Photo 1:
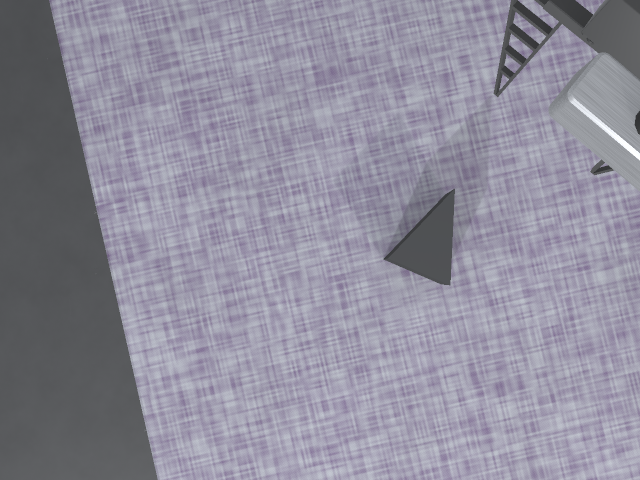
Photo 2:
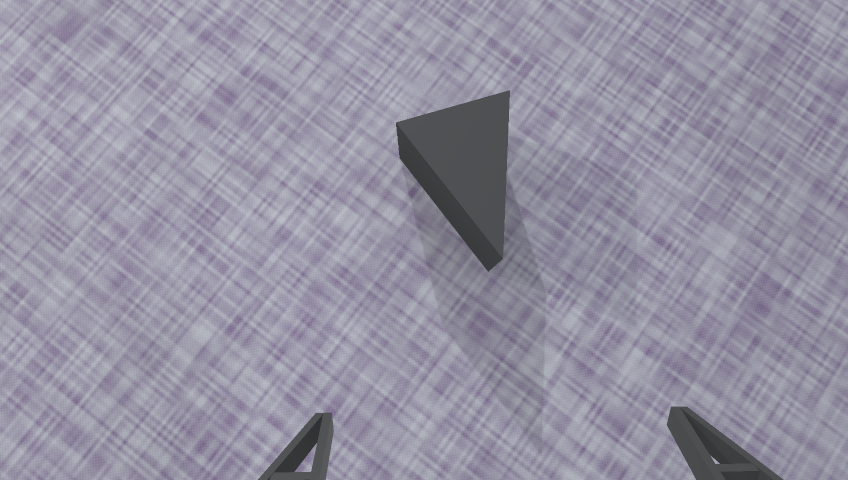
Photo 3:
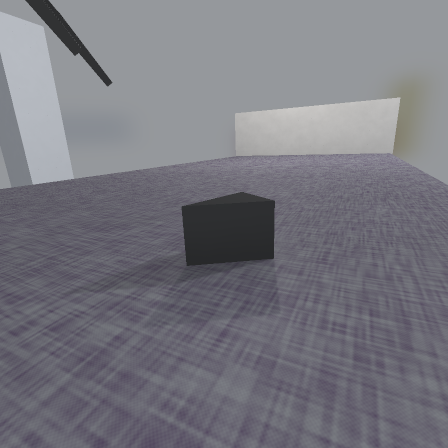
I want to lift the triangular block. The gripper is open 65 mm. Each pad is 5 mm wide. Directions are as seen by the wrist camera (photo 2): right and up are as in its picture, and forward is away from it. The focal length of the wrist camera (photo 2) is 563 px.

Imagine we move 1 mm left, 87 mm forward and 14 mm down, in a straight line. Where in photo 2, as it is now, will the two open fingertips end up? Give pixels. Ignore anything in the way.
(370, 382) and (558, 379)

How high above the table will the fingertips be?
36 mm

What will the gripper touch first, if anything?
Nothing
